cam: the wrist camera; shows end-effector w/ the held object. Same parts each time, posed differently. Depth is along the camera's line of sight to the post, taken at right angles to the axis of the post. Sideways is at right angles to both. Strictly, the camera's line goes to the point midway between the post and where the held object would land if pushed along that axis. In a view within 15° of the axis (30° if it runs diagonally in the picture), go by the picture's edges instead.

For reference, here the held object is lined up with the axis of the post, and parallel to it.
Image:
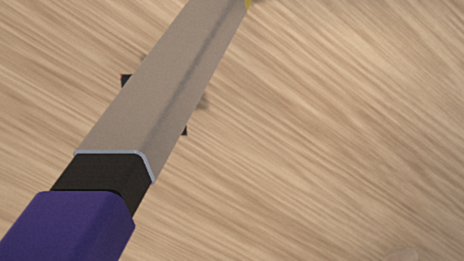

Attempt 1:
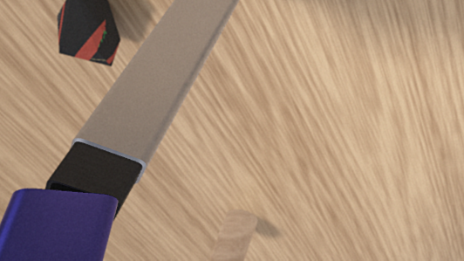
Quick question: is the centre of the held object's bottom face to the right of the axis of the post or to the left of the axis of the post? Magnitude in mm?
Left, 2.6 mm

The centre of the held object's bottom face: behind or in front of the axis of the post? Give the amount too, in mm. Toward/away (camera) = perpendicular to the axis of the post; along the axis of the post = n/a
In front, 3.9 mm

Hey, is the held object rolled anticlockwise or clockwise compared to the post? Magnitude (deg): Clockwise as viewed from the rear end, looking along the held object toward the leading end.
Anticlockwise, 2°

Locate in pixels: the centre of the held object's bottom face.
[65, 206]

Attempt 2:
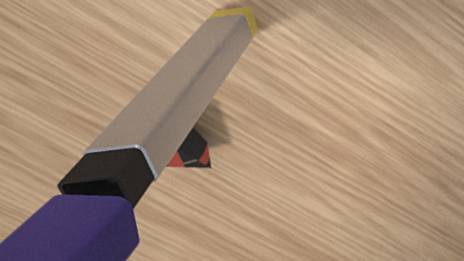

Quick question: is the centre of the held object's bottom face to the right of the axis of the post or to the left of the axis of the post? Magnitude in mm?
Right, 3.7 mm

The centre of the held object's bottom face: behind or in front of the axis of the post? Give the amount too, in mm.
In front, 4.3 mm

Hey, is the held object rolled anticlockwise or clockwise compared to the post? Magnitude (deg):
Clockwise, 9°

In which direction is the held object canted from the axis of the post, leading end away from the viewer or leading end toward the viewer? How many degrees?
Away, 5°

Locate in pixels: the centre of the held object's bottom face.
[95, 222]

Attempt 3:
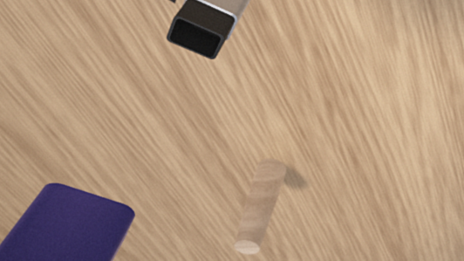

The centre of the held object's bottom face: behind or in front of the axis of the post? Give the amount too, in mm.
Behind, 7.4 mm

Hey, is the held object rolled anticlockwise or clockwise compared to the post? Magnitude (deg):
0°

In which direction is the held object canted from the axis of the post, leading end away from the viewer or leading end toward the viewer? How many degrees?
Away, 3°

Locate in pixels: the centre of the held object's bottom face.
[87, 211]

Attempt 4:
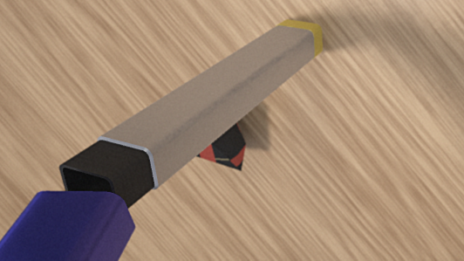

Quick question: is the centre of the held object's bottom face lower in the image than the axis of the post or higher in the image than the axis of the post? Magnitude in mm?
Lower, 3.9 mm

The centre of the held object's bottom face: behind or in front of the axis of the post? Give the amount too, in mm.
In front, 1.6 mm

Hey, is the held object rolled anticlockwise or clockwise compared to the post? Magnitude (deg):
Clockwise, 1°

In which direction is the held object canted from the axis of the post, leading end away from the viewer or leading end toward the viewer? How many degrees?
Away, 6°

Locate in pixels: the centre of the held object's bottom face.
[87, 211]

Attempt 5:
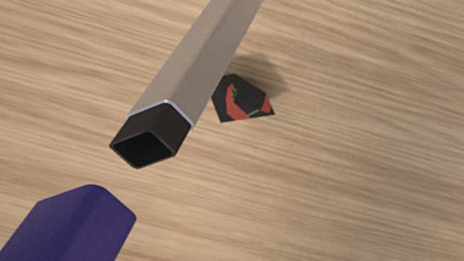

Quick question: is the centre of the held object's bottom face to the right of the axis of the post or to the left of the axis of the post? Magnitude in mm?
Left, 3.4 mm

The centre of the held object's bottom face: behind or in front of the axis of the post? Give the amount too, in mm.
In front, 8.6 mm

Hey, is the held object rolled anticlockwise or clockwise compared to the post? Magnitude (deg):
Clockwise, 2°

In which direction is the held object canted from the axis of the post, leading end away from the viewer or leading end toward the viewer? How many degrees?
Away, 2°

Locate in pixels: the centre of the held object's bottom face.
[87, 211]

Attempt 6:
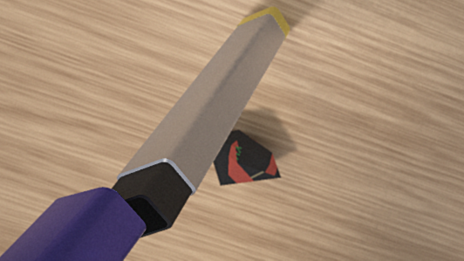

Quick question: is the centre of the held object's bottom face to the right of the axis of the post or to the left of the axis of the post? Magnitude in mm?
Left, 6.9 mm

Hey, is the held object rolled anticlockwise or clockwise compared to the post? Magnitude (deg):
Clockwise, 1°

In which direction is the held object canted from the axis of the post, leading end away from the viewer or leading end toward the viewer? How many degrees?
Toward, 5°

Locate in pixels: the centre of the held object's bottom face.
[100, 214]

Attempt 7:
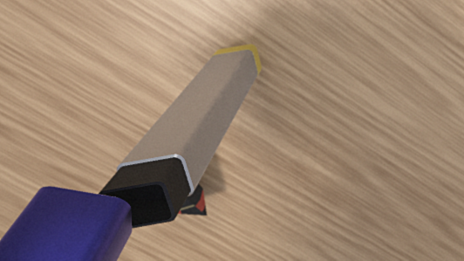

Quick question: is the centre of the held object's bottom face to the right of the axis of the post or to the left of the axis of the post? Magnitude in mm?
Left, 9.1 mm

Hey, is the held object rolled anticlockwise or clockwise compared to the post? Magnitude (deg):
Clockwise, 23°

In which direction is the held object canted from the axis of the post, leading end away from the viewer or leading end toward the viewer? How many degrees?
Toward, 16°

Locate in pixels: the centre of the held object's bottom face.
[87, 211]
